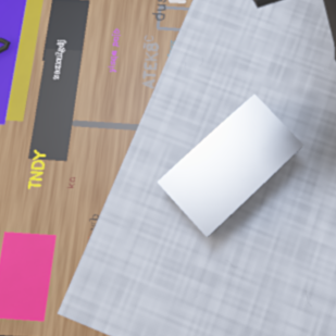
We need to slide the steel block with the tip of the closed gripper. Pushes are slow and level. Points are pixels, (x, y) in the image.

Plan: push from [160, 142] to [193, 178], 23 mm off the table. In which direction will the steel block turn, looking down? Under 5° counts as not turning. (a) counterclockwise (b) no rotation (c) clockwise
a
